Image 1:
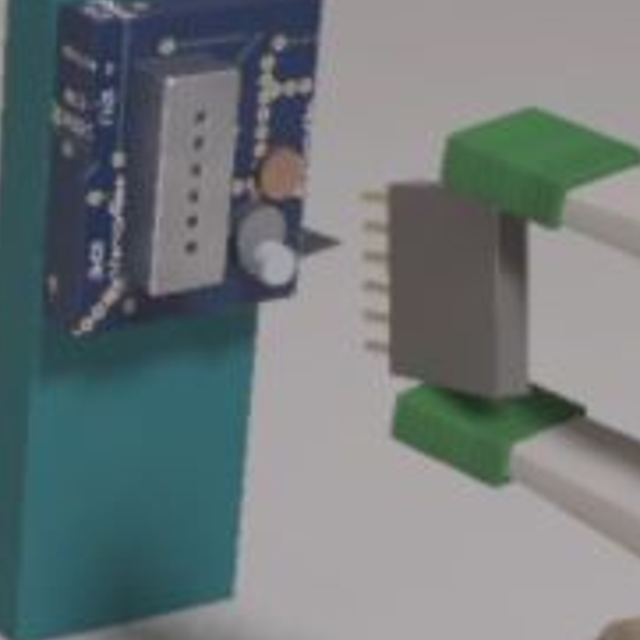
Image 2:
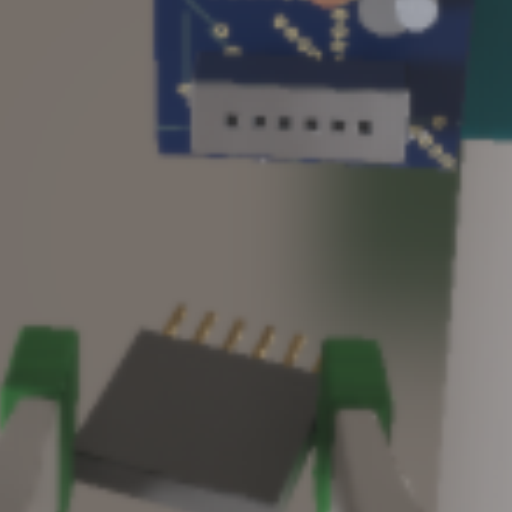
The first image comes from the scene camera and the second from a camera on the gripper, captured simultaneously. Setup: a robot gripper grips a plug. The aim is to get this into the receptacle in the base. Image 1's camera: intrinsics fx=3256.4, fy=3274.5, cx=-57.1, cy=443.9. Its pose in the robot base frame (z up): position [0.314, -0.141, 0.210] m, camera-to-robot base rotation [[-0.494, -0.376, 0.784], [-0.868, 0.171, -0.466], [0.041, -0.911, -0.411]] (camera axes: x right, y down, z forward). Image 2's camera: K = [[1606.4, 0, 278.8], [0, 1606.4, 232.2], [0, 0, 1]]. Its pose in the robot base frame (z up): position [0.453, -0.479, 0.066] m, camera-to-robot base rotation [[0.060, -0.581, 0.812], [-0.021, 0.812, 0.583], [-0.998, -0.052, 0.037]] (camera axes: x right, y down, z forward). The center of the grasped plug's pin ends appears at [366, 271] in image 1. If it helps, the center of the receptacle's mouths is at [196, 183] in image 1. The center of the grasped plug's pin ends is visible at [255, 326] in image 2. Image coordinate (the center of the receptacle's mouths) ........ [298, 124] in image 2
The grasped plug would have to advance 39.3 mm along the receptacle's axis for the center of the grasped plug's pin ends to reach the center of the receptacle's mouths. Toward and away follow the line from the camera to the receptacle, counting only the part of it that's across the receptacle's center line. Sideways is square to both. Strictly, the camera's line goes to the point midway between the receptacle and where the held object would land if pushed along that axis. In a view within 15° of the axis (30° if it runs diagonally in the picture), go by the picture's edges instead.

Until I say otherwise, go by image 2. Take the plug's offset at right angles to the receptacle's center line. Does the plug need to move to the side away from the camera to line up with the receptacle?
No
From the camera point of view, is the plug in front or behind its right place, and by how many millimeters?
Behind, 3 mm
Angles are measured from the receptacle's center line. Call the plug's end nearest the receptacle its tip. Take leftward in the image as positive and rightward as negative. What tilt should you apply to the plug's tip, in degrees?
14°
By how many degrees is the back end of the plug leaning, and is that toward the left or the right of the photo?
14°, toward the left.
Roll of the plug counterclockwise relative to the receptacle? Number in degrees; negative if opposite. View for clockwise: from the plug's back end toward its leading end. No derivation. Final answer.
-2
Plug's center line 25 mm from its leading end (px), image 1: [499, 294]
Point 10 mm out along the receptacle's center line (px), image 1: [241, 209]
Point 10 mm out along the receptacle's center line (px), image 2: [294, 166]
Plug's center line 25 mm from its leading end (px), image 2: [178, 477]
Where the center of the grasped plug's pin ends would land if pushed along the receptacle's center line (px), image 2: [277, 138]
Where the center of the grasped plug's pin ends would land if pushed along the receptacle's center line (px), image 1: [182, 165]
